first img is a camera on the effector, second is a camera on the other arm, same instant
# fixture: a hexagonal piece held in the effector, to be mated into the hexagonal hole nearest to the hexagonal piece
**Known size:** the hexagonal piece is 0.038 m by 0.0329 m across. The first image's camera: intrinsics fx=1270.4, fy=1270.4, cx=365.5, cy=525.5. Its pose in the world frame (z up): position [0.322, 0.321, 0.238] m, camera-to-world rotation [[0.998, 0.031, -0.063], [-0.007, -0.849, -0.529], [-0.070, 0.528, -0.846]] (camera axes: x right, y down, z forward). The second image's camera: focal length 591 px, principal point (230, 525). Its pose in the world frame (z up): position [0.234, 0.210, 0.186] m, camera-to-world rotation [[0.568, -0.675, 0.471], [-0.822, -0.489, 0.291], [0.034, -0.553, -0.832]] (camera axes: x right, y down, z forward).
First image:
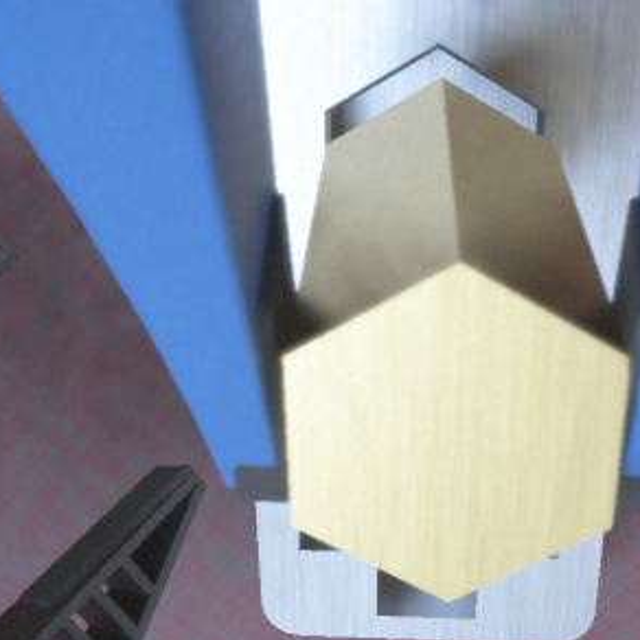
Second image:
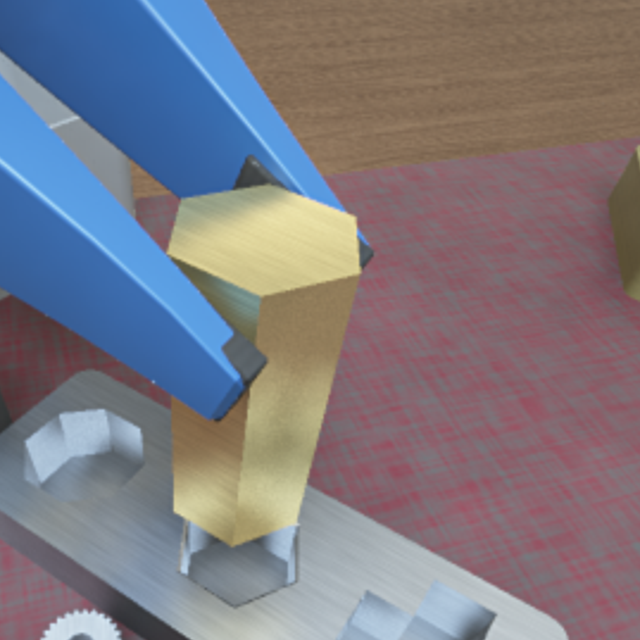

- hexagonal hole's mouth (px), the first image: (435, 177)
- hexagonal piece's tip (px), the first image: (438, 210)
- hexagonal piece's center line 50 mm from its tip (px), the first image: (447, 351)
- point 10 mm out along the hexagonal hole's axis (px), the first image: (434, 195)
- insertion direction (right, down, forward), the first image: [0.07, -0.53, 0.85]
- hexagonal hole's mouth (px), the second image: (240, 546)
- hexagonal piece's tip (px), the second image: (237, 490)
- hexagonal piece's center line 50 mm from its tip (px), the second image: (254, 340)
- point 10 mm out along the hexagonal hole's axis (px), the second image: (241, 529)
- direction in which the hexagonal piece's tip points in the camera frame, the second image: [-0.06, 0.58, 0.81]
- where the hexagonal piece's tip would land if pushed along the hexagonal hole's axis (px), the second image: (233, 540)
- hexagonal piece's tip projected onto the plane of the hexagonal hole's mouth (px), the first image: (442, 159)

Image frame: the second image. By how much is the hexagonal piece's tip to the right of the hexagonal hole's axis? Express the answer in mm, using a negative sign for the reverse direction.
-2.1

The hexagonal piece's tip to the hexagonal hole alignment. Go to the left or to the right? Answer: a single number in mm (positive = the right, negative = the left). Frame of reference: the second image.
2.1

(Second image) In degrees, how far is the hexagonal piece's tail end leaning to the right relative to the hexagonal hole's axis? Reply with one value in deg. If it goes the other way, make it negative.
1

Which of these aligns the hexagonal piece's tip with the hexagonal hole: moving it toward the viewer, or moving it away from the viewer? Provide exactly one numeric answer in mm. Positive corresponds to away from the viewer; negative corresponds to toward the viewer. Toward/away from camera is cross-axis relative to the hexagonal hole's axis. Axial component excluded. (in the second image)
-2.3

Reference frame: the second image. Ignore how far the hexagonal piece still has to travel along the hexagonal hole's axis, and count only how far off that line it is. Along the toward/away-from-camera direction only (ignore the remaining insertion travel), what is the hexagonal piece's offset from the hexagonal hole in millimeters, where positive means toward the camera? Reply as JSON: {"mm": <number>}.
{"mm": -2.3}

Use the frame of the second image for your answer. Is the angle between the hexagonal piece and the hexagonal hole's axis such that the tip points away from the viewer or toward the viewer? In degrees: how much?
toward, 2°

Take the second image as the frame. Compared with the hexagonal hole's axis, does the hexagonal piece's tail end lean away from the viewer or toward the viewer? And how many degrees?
away, 2°

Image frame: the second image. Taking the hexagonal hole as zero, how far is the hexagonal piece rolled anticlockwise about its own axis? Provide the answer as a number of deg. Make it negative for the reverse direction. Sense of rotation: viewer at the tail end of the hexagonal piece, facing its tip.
0

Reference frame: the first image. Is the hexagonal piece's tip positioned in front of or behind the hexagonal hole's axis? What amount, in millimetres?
in front, 3.0 mm
